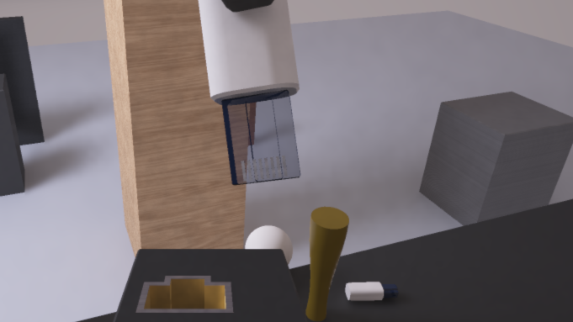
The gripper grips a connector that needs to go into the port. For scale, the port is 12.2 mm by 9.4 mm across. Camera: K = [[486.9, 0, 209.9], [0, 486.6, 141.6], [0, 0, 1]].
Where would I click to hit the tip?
[267, 180]
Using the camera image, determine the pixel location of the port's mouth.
[186, 296]
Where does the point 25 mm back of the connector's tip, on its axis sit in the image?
[248, 42]
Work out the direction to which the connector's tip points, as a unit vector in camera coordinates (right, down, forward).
[0.13, 0.99, -0.07]
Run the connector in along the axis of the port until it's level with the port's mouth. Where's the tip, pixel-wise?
[265, 259]
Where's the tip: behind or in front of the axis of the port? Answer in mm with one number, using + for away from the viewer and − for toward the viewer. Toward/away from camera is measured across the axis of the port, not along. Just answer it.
13.7
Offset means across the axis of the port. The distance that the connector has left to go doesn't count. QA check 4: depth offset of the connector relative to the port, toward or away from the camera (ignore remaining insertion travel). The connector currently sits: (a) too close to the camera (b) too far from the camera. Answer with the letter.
b
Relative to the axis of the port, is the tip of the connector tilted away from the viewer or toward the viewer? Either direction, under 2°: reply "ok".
toward
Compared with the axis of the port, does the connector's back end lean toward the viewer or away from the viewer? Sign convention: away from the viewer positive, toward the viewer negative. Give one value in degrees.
15
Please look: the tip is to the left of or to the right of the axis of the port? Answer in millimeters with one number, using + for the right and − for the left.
13.3
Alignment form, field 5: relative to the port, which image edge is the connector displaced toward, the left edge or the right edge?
Right edge
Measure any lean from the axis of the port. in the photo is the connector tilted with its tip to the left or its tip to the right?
right
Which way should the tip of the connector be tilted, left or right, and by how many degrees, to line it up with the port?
Left, 8 degrees
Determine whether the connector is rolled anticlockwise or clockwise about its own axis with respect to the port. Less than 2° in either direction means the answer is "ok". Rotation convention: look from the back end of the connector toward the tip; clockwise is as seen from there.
clockwise
